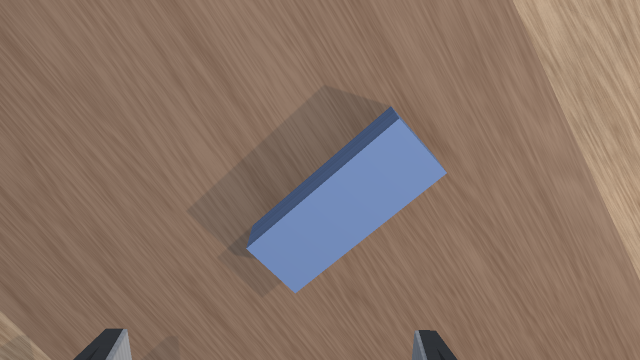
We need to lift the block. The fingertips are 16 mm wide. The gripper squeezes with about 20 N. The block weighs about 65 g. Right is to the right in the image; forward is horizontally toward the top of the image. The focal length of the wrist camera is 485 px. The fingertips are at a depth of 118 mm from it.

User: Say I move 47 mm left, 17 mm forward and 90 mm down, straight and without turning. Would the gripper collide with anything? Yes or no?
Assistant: No

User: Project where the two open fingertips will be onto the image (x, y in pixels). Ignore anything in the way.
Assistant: (87, 166) and (257, 168)

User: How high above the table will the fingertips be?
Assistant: 37 mm

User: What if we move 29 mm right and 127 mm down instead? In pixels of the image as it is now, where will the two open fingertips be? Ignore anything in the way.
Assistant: (284, 174) and (423, 176)

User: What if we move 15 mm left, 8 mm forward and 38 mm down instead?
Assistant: (121, 249) and (341, 251)
